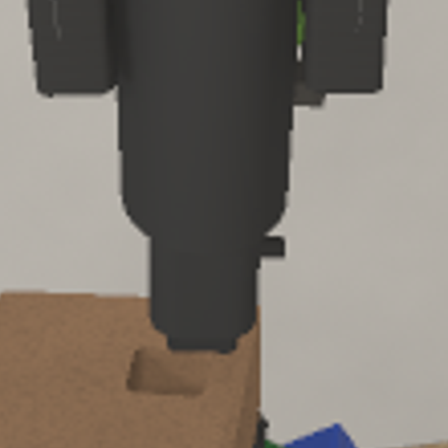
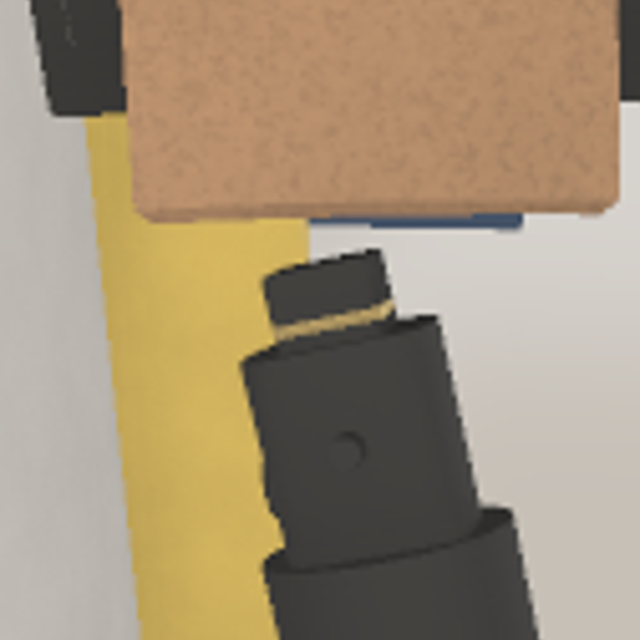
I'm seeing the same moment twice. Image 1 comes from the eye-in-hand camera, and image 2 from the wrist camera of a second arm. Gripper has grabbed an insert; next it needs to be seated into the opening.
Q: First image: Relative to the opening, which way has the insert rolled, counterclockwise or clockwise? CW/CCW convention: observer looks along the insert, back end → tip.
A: Counterclockwise
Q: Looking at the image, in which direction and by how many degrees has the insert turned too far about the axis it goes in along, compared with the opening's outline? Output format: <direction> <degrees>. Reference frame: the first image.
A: counterclockwise 8
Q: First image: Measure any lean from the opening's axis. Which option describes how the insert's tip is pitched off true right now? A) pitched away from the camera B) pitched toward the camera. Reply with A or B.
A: A
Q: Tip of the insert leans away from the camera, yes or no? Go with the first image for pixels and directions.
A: Yes
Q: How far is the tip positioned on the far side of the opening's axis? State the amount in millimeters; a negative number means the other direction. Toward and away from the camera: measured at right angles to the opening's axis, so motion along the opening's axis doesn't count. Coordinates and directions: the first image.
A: 2.7
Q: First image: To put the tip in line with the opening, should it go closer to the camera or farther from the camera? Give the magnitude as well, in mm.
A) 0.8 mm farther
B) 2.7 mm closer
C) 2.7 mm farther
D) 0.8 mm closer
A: B
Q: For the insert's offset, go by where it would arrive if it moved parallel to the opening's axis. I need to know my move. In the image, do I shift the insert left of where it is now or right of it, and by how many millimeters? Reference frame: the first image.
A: Left of it, 3.7 mm
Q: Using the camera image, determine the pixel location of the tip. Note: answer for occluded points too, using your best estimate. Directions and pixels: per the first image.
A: [202, 328]
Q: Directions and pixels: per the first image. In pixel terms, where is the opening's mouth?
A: [169, 370]
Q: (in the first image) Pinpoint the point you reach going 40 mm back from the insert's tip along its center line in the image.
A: [206, 30]
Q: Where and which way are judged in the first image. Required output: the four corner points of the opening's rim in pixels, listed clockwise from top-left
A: [136, 345], [214, 350], [204, 397], [123, 392]
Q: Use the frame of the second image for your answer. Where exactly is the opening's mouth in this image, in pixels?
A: [368, 206]
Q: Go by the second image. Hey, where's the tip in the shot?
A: [321, 262]
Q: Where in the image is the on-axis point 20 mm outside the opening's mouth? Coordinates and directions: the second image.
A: [377, 479]
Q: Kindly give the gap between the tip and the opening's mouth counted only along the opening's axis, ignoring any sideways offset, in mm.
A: 3.6 mm
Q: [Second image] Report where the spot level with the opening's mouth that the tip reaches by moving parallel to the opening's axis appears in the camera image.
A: [319, 211]
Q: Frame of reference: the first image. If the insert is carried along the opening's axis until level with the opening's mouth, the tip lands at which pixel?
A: [202, 355]
